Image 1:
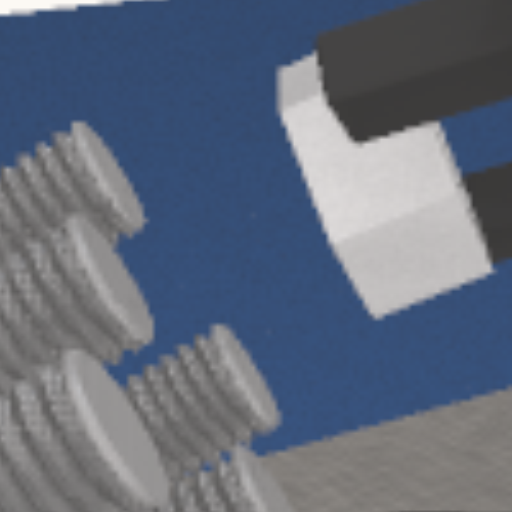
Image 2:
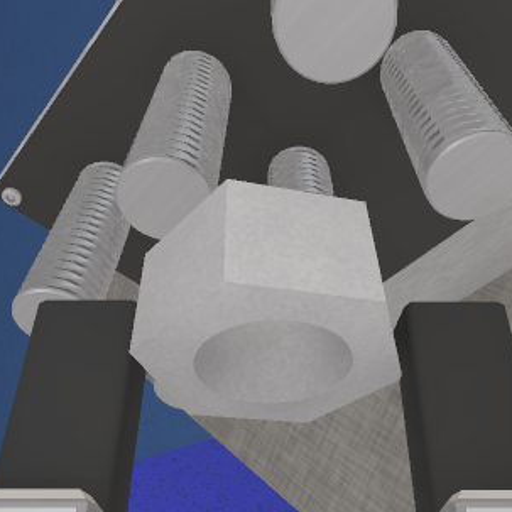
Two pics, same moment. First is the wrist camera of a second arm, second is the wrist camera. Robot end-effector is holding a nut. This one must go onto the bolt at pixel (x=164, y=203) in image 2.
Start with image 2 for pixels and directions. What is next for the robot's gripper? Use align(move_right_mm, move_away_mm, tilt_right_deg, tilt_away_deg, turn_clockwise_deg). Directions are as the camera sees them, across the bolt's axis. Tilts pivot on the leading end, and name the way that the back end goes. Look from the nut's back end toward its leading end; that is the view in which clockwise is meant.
align(-19.4, 9.5, -4, -8, 0)
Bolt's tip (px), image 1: [116, 275]
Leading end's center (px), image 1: [324, 194]
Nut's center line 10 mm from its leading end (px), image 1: [394, 165]
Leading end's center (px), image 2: [269, 269]
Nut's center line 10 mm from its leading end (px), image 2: [271, 322]
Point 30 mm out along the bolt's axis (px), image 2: [134, 310]
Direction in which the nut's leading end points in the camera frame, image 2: [-0.04, -0.78, 0.63]
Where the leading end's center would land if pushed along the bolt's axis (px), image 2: [270, 179]
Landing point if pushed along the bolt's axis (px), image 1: [159, 294]
